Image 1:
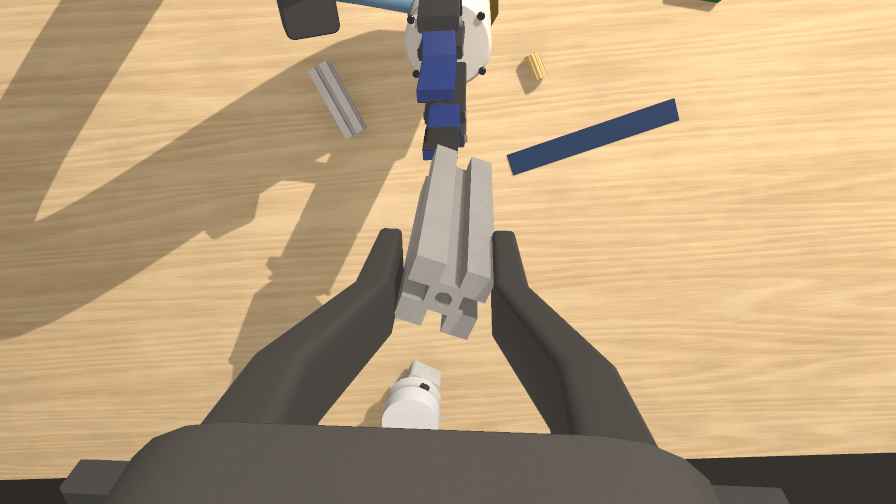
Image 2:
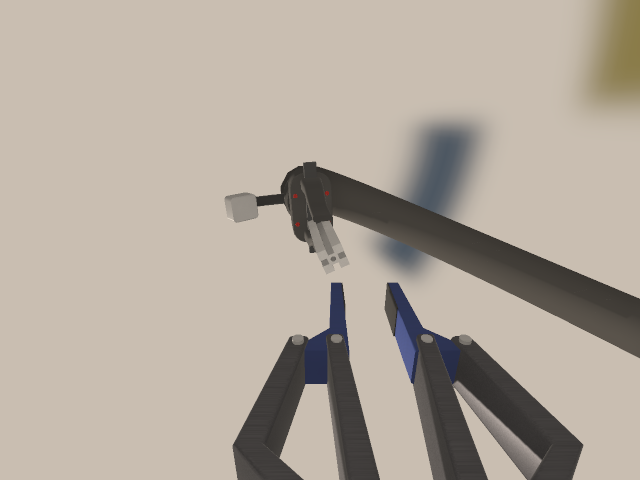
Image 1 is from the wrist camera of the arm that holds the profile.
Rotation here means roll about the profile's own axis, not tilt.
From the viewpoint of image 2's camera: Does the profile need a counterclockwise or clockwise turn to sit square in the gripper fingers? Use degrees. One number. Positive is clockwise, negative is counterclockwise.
+20
